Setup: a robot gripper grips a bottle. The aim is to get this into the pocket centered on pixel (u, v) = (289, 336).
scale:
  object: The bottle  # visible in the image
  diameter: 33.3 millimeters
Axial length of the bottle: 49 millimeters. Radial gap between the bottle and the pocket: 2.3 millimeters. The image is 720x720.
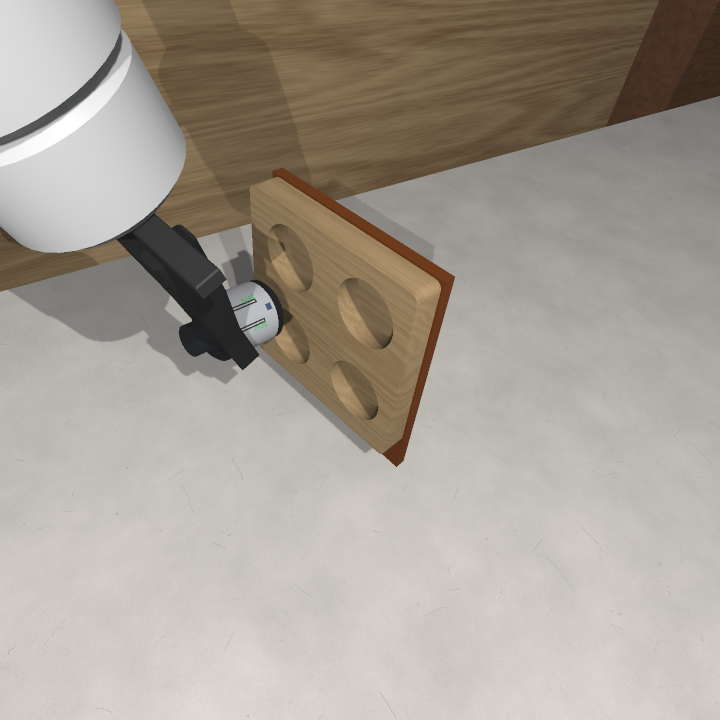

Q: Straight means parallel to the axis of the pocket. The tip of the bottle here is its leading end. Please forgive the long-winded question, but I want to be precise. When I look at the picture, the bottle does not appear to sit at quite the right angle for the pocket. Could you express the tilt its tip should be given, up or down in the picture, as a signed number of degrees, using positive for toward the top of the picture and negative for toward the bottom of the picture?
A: +2°
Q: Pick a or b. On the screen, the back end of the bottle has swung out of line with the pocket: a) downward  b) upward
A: b
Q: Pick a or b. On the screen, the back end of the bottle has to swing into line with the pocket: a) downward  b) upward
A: a
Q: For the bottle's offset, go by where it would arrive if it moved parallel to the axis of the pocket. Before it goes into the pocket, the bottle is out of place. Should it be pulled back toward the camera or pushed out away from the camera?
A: Pushed out
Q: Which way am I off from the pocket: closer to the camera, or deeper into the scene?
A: Closer to the camera.
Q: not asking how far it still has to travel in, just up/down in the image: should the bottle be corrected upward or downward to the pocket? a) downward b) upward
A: a
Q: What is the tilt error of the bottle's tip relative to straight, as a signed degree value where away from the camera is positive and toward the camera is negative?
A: +8°
